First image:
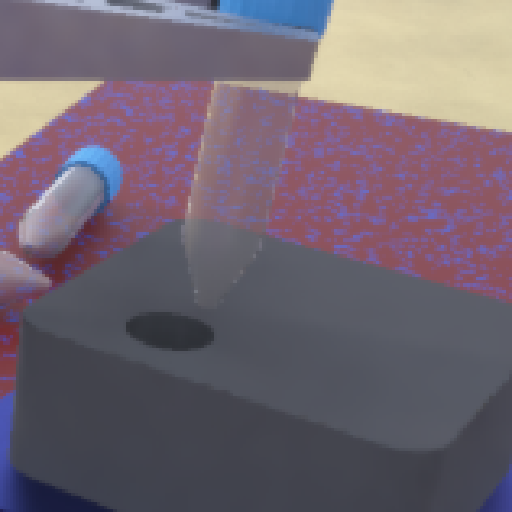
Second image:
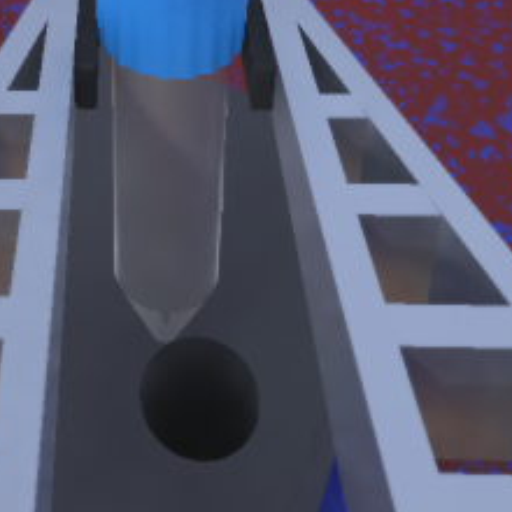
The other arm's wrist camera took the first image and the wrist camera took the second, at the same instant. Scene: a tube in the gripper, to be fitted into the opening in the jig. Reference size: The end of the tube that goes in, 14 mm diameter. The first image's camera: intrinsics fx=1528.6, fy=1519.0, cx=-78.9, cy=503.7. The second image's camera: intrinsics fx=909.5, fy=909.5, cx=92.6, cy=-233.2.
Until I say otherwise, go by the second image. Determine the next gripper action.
Swing the tube's rear end 3 degrees to the near side, pivoting on its tip. Move the tube 4.7 mm right and 5.9 mm to the near side. Then slide it straight in.
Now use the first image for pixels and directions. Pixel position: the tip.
[206, 304]
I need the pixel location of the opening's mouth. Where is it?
[169, 331]
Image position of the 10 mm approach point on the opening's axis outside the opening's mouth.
[177, 280]
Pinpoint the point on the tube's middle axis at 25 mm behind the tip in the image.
[236, 174]
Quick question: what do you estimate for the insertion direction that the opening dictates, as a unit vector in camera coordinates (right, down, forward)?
[-0.05, 0.85, 0.53]
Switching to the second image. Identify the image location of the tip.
[164, 330]
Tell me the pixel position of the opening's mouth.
[199, 395]
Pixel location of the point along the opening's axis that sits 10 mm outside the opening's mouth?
[199, 348]
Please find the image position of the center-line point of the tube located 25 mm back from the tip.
[167, 195]
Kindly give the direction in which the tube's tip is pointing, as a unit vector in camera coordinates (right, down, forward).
[0.02, 0.93, 0.37]
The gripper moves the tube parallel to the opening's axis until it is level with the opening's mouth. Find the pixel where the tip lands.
[165, 349]
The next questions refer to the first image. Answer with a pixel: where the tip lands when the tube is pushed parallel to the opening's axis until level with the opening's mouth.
[203, 324]
